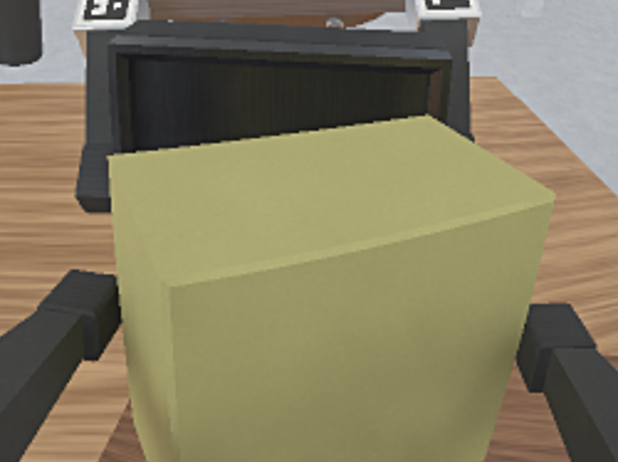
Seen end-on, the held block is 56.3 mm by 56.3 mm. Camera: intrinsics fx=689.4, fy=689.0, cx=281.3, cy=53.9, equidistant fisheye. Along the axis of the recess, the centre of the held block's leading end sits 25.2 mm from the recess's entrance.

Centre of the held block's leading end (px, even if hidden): (275, 277)
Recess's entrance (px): (272, 208)
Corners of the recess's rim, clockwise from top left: (125, 62), (431, 77), (402, 329), (142, 309)
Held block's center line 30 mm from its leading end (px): (353, 383)
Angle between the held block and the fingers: 29°
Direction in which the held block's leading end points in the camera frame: [-0.39, -0.27, 0.88]
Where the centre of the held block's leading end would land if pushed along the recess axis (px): (287, 210)
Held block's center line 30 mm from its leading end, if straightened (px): (254, 391)

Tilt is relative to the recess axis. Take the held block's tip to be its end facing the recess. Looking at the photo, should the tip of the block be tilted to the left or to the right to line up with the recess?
To the right.

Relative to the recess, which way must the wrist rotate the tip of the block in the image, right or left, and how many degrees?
Right, 28 degrees

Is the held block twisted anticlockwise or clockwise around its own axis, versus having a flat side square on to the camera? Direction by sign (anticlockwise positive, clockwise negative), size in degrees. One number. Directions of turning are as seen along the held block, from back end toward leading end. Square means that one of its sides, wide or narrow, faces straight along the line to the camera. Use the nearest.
-30

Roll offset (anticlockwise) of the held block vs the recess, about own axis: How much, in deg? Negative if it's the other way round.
-1

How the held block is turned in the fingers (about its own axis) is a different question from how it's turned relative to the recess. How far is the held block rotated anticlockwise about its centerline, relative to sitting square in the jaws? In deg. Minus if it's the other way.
0
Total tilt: 28°
